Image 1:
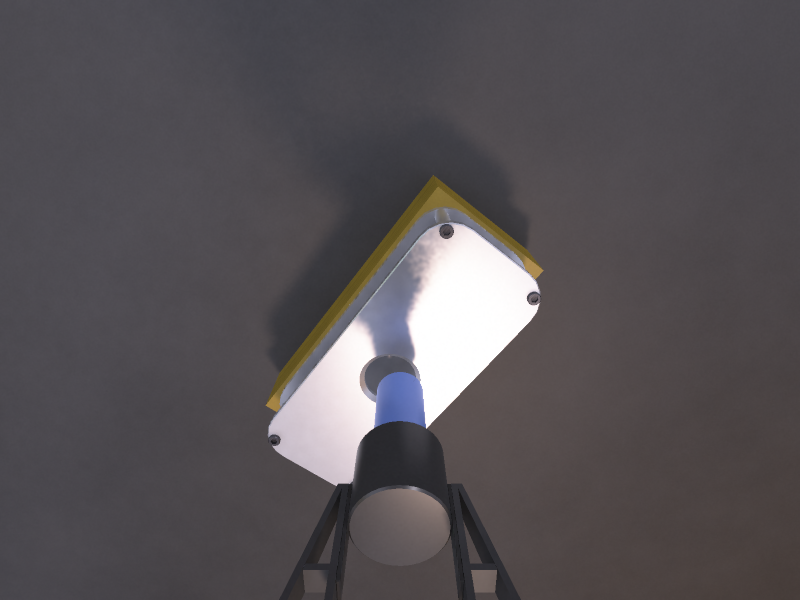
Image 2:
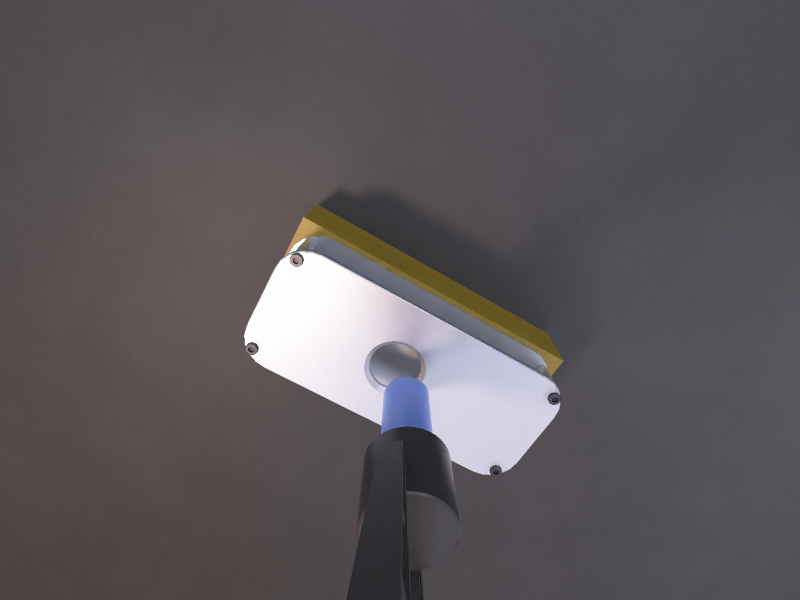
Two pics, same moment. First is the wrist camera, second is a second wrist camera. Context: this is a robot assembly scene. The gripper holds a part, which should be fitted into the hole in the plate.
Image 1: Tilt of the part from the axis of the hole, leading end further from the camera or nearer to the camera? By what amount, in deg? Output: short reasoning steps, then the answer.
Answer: If it were straight, the part would be seen about 34° from end-on
It's seen about 31° from end-on
Its rear end leans 34 - 31 = 3° nearer to the camera, so its leading end points further from the camera
Final answer: further, 3°
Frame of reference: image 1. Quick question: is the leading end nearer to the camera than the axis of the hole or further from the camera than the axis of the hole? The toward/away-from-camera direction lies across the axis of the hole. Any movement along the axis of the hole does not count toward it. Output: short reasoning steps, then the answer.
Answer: Image 1: leading end at (400, 389), hole at (390, 380)
Image 2: leading end at (406, 393), hole at (394, 369)
Let g be the gap along the axis, d the offset away from image 1's camera, and s the offset to the right in image 1
s ≈ 3.6 mm
In image 1 it looks 2.8 mm out along the axis: 0.54 g + 0.84 d - 0.02 s = 2.8
In image 2 it looks 4.8 mm across the axis (right is positive): -0.98 d + 0.22 s = 4.8
Solving: g = 11.7 mm, d = -4.1 mm
Final answer: nearer
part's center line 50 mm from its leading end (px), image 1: (399, 497)
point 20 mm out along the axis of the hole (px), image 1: (388, 413)
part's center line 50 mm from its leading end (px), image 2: (407, 502)
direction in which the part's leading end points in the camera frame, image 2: [0.00, -0.35, 0.94]
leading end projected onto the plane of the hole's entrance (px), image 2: (407, 376)
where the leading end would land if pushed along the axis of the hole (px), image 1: (400, 371)
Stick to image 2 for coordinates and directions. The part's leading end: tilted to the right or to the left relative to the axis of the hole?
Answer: left
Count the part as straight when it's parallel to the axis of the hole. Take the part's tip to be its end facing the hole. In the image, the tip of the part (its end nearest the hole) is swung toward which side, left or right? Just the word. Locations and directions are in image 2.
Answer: left
